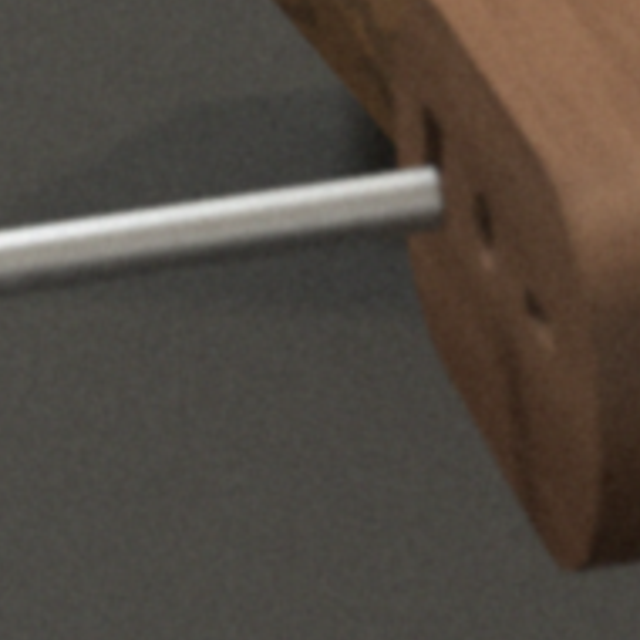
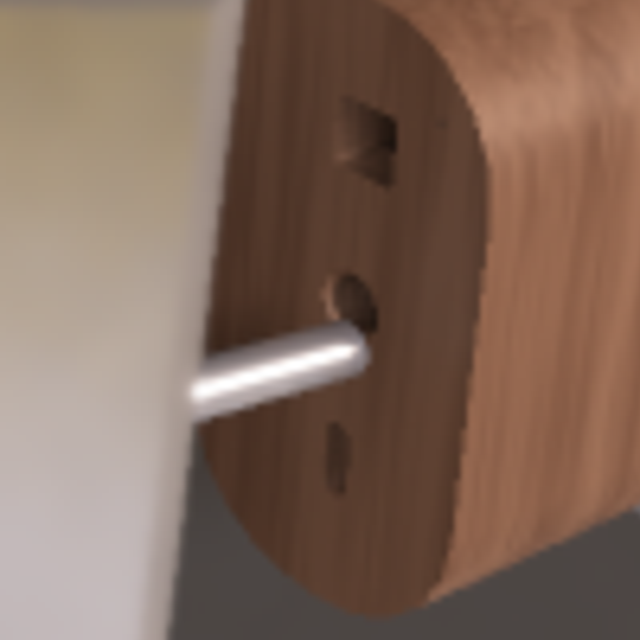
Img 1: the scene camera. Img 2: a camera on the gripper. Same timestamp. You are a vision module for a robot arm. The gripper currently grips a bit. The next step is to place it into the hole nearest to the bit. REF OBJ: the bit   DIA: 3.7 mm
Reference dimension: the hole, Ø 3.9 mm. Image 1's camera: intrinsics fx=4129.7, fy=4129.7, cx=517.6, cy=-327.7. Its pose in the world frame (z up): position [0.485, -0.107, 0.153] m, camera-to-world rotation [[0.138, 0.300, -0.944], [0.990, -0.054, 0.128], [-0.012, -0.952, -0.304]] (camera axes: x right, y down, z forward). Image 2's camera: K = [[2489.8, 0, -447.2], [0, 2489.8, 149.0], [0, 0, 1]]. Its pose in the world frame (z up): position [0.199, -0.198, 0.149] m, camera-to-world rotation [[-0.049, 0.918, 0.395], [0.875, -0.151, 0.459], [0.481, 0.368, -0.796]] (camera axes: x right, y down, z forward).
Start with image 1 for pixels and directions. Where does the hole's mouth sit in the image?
[483, 231]
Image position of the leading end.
[442, 198]
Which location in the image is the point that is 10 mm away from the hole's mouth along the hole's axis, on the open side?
[315, 253]
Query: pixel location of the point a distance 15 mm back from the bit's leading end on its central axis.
[182, 237]
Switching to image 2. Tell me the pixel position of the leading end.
[351, 346]
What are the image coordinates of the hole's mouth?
[350, 306]
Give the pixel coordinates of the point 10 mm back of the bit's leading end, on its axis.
[224, 381]
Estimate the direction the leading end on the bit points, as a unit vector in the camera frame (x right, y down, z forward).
[0.90, -0.19, 0.39]
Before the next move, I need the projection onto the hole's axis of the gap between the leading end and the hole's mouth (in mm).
3
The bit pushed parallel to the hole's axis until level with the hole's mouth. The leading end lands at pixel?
[381, 334]
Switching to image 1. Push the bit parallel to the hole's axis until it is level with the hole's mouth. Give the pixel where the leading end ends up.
[486, 192]
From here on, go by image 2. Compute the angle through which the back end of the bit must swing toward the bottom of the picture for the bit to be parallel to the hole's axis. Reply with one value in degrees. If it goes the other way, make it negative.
5
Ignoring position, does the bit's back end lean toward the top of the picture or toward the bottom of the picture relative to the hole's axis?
up
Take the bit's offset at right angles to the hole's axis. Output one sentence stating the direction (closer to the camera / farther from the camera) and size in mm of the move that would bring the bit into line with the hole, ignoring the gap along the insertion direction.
Move it 2 mm farther from the camera.
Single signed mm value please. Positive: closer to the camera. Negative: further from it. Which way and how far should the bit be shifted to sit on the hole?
-2
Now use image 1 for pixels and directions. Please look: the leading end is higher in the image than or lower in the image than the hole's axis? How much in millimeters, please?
2 mm higher
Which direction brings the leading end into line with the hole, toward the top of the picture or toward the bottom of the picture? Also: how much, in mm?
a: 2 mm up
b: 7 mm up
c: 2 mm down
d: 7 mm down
c
